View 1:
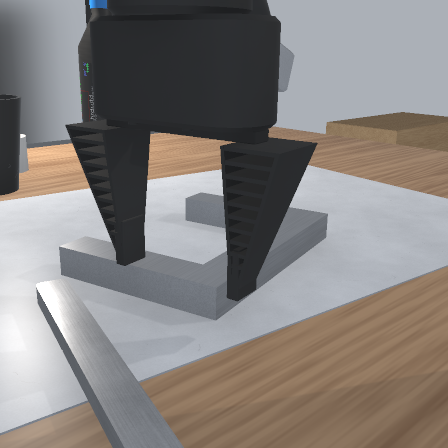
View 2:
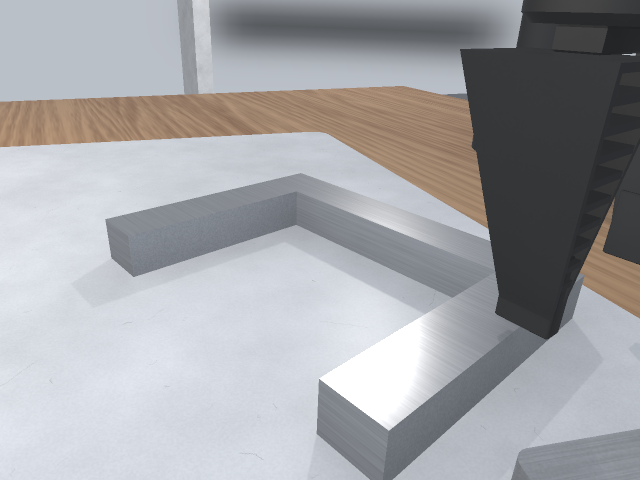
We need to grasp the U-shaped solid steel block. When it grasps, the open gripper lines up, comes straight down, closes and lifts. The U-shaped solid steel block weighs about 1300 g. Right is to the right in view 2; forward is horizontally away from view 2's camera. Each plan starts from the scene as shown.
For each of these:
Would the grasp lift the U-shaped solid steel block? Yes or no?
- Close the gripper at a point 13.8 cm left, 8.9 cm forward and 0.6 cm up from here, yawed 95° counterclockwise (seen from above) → No
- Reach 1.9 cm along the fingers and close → No
